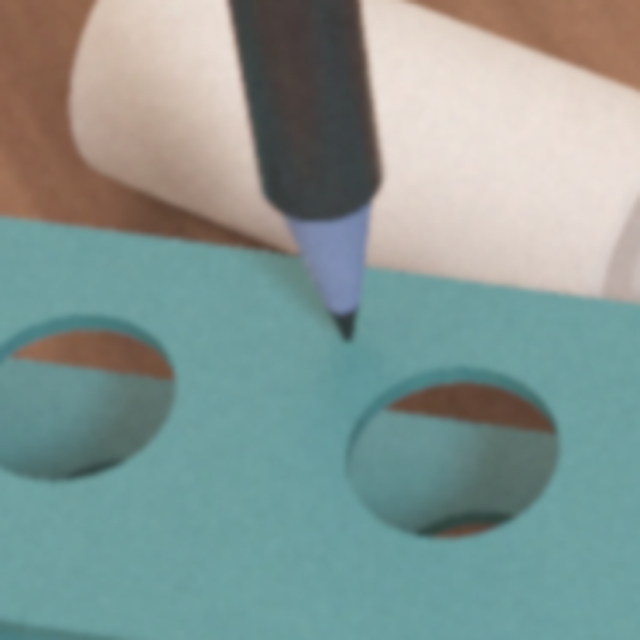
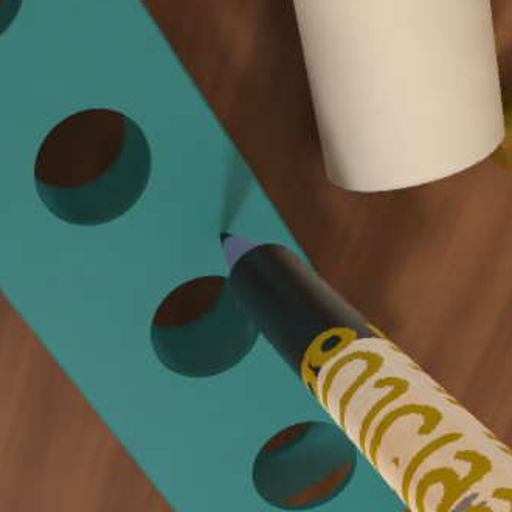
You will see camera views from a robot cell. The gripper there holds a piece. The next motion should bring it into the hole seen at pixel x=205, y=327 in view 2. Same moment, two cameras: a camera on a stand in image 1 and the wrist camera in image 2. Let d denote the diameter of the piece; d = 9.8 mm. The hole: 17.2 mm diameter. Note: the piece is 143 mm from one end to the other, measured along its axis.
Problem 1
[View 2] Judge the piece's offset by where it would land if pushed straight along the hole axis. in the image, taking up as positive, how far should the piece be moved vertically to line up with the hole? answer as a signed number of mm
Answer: -15.0 mm
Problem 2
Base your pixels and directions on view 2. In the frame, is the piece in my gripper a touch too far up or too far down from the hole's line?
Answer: up
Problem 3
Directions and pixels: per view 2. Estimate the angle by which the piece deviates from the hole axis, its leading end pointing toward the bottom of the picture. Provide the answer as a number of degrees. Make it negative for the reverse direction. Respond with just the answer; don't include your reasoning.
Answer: 0
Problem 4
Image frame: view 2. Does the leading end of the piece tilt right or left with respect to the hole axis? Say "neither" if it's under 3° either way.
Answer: neither
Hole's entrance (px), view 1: (452, 451)
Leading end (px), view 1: (348, 337)
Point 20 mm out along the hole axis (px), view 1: (426, 291)
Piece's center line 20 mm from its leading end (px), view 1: (321, 173)
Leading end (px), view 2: (222, 235)
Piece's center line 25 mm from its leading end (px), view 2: (277, 292)
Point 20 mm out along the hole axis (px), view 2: (240, 379)
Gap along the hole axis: 0.2 mm
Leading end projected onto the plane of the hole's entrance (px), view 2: (222, 234)
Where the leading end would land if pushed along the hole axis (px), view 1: (348, 339)
